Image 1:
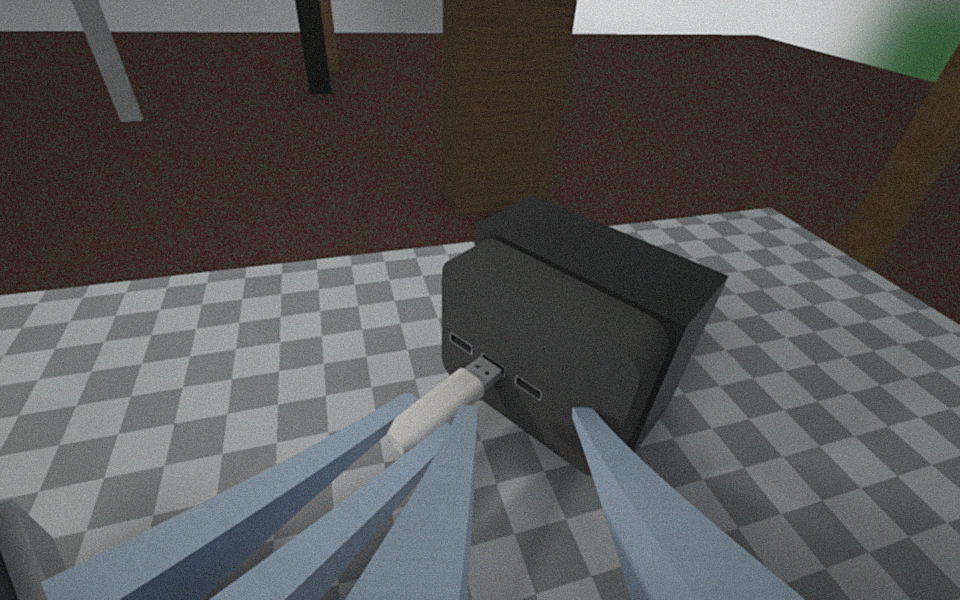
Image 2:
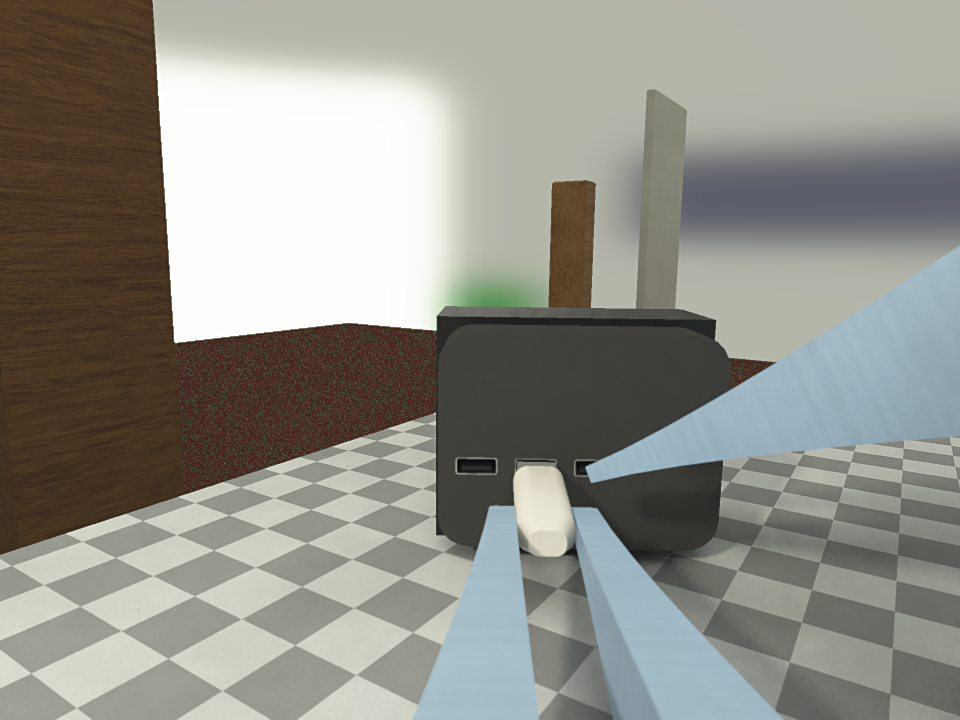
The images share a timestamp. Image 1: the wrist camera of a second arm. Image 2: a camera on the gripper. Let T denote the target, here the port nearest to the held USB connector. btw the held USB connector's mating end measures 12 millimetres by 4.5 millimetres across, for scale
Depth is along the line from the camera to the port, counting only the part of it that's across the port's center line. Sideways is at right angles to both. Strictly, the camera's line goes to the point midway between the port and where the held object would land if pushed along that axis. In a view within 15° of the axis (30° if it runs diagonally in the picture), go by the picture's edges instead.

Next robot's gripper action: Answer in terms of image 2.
It's lined up and straight, so guide it straight in.
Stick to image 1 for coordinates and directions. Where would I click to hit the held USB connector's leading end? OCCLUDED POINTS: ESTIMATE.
[490, 366]
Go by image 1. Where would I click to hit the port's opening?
[493, 364]
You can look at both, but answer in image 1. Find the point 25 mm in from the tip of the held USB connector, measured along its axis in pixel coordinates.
[449, 400]
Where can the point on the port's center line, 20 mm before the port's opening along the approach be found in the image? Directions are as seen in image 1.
[460, 390]
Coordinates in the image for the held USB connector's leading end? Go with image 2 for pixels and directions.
[535, 468]
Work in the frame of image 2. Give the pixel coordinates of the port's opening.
[535, 467]
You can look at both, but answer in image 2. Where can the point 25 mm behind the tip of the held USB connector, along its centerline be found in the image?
[540, 499]
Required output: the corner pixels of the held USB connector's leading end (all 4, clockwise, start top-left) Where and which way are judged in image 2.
[516, 461], [555, 462], [555, 476], [516, 475]
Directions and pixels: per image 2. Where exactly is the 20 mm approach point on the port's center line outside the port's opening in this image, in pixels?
[539, 490]
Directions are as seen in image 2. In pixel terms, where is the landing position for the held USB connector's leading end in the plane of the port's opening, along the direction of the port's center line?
[535, 467]
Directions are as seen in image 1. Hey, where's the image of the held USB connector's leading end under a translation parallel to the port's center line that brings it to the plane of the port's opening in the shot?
[493, 364]
